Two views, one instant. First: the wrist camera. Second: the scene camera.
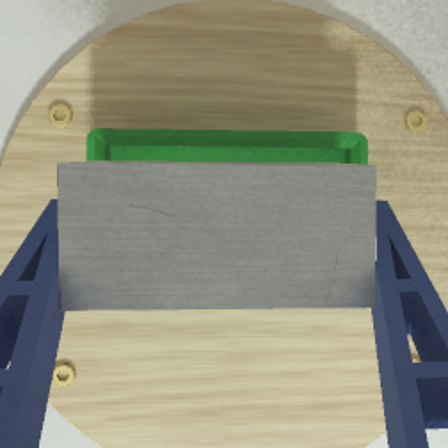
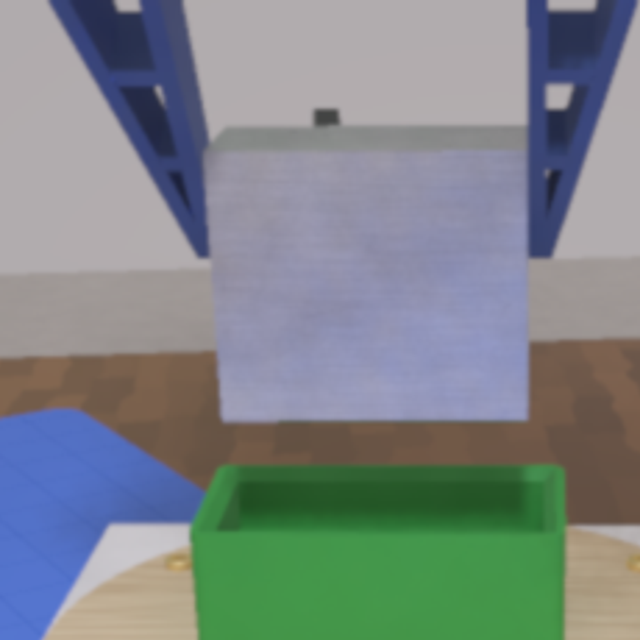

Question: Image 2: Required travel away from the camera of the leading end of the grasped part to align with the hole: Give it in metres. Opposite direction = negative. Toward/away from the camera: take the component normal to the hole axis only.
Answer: 0.0007

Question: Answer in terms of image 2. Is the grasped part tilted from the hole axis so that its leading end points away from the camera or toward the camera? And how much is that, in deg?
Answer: 0 deg
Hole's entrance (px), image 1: (229, 209)
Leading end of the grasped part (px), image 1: (227, 218)
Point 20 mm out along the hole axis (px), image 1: (227, 215)
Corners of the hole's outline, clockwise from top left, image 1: (103, 144), (352, 147), (351, 272), (104, 273)
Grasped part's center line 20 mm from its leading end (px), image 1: (224, 225)
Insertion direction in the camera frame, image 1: [-0.13, -0.07, 0.99]
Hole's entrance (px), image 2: (384, 498)
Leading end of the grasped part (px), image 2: (380, 399)
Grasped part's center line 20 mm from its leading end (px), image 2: (376, 284)
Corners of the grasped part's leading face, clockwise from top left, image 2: (242, 380), (528, 379), (527, 421), (222, 421)
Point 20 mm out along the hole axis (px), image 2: (380, 388)
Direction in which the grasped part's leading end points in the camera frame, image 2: [0.01, 0.91, 0.43]
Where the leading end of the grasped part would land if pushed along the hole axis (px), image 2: (383, 499)
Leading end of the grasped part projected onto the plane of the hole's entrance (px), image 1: (229, 212)
